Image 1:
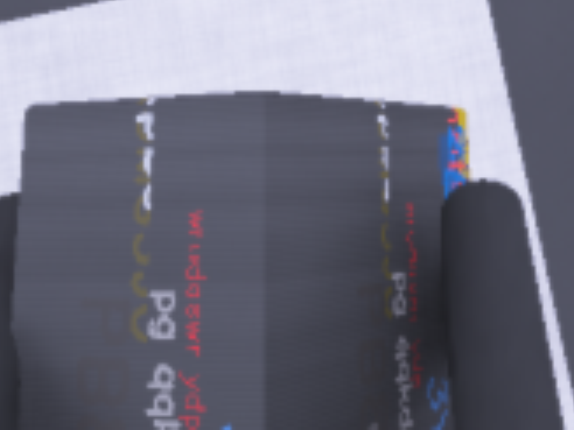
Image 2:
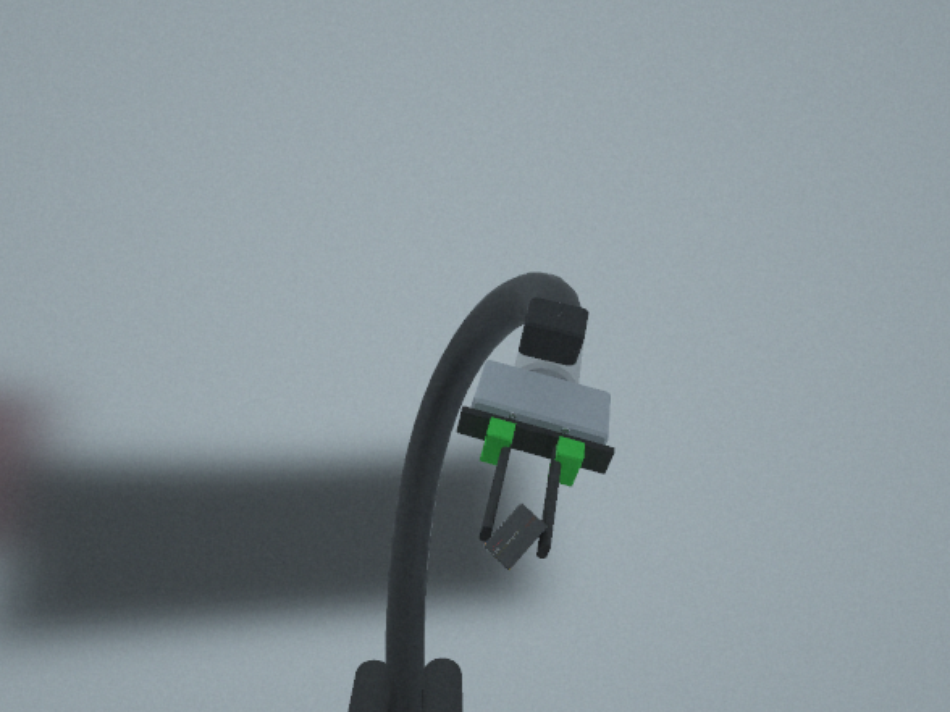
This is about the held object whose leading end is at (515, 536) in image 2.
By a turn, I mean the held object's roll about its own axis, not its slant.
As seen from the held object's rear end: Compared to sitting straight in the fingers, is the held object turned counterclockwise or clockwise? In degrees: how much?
counterclockwise, 27 deg
